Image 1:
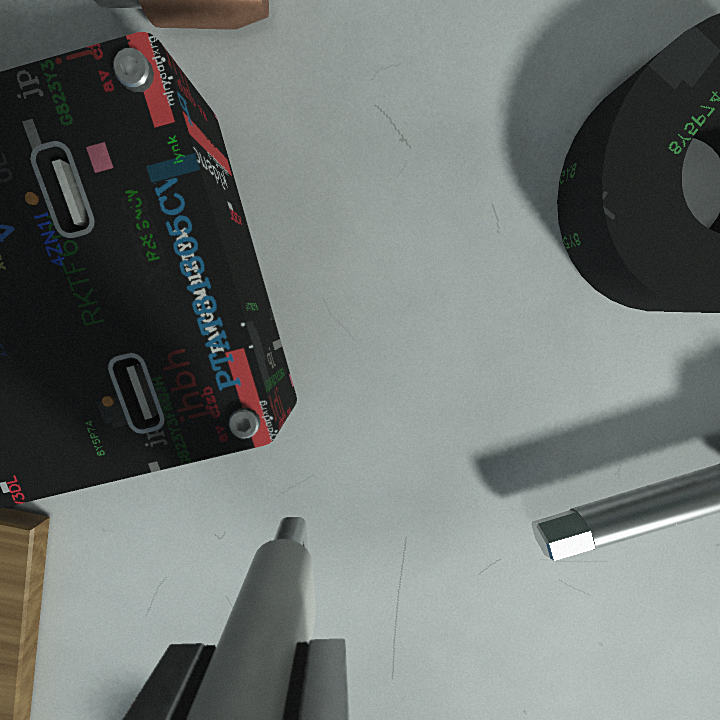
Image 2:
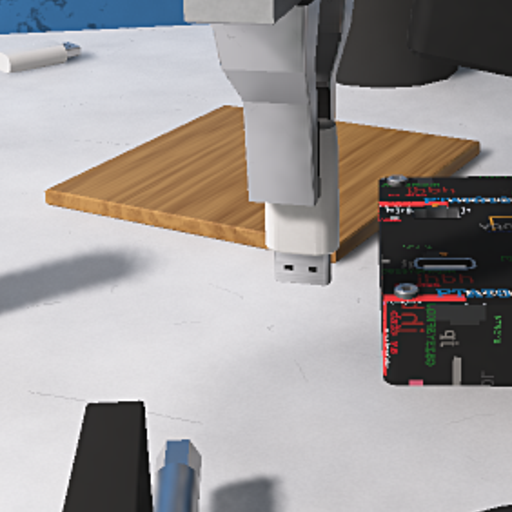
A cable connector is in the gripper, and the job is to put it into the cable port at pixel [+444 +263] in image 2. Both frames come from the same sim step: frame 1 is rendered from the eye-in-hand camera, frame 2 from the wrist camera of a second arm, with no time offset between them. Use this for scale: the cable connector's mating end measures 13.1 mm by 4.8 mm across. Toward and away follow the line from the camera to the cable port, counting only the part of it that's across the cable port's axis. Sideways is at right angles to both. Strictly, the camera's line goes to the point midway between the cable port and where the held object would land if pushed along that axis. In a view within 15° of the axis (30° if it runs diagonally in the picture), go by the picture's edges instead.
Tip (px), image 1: (295, 548)
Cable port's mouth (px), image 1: (136, 394)
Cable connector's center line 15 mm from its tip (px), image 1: (275, 621)
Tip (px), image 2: (303, 280)
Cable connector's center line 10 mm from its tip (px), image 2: (302, 240)
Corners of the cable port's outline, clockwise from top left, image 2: (416, 259), (471, 259), (473, 268), (417, 268)
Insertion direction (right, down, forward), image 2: [0.03, 0.94, 0.34]
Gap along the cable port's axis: 5.5 mm
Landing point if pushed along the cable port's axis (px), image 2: (303, 301)
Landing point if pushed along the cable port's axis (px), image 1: (300, 529)
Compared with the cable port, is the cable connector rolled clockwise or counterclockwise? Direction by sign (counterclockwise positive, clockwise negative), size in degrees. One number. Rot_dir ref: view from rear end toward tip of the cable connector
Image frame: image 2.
-12
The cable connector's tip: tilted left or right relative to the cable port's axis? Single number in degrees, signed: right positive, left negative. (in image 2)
0
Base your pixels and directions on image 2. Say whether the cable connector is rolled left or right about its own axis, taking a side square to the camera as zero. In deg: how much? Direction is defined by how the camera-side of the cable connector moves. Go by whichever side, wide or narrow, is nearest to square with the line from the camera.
15 degrees left
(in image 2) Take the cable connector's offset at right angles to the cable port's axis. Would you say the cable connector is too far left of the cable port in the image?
Yes
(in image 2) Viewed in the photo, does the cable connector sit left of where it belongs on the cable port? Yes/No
Yes
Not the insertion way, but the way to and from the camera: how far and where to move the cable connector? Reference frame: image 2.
22.8 mm farther from the camera
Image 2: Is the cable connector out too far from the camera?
No
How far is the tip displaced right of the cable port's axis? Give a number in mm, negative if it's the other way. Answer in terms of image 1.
40.9
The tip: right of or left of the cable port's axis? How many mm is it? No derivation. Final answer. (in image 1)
40.9 mm right
